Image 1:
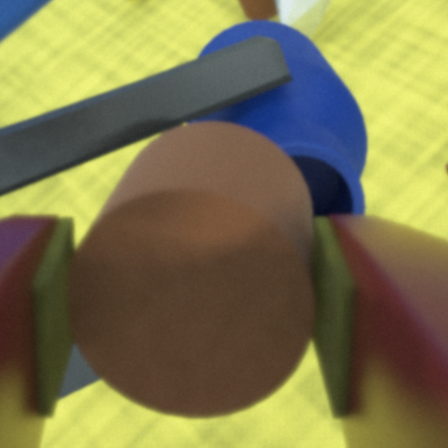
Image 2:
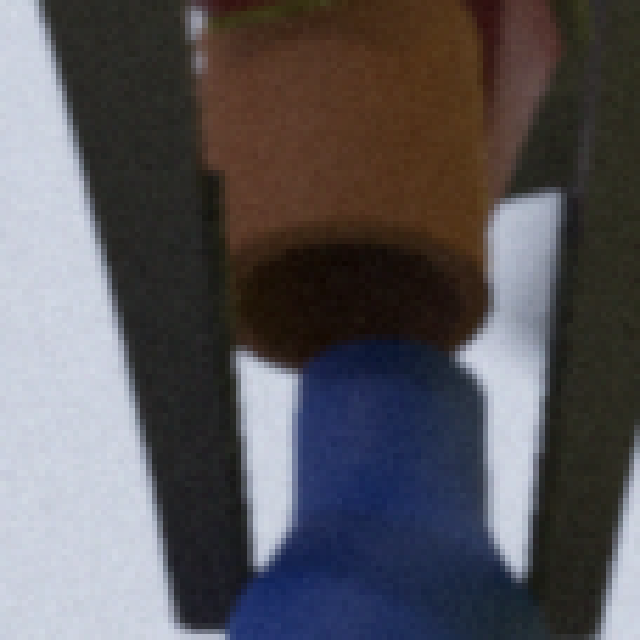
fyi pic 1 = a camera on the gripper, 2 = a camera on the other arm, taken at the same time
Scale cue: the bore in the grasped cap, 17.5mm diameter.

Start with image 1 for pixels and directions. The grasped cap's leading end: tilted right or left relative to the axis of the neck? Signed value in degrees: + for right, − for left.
7
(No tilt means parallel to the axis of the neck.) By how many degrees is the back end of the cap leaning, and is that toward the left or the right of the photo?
7°, toward the left.
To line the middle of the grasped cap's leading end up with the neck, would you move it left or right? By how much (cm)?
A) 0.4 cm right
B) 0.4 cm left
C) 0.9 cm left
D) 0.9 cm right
D
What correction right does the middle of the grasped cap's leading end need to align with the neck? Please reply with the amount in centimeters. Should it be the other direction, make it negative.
0.9
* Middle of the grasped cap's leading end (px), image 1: (213, 215)
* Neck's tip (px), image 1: (297, 209)
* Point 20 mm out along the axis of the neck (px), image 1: (322, 289)
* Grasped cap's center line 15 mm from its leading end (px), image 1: (197, 272)
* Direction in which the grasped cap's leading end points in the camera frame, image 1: [0.12, -0.26, 0.96]
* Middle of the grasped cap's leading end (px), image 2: (350, 308)
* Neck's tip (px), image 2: (391, 400)
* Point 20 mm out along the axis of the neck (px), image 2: (393, 198)
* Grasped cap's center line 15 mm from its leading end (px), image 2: (343, 134)
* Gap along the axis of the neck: 0.1 cm
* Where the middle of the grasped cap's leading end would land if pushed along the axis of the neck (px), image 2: (350, 324)
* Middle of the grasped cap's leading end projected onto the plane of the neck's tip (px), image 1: (213, 210)
